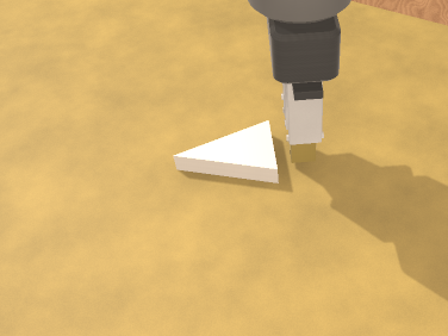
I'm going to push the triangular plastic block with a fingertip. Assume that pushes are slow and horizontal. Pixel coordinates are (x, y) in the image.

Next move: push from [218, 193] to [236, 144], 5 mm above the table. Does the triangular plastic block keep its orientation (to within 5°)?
No.
